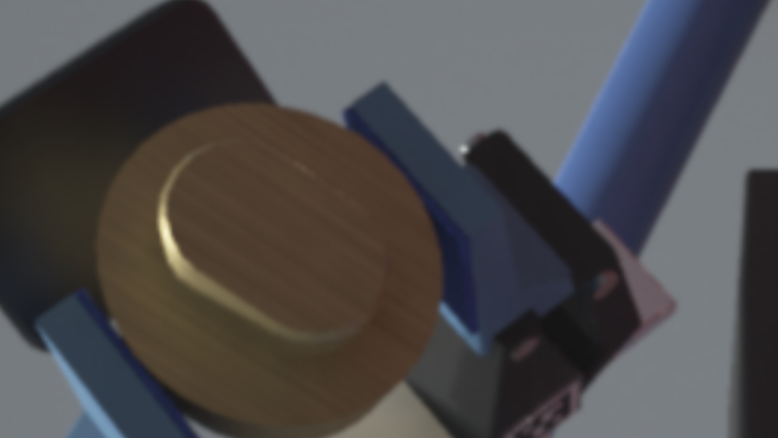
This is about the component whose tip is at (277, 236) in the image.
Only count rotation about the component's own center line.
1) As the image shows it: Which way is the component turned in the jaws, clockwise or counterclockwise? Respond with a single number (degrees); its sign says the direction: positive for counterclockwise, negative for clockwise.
20
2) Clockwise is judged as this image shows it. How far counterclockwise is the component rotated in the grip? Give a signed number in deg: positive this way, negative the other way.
20
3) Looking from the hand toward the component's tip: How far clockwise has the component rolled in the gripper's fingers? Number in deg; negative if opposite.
20
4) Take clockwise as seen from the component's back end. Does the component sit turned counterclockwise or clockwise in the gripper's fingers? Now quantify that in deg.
20° clockwise
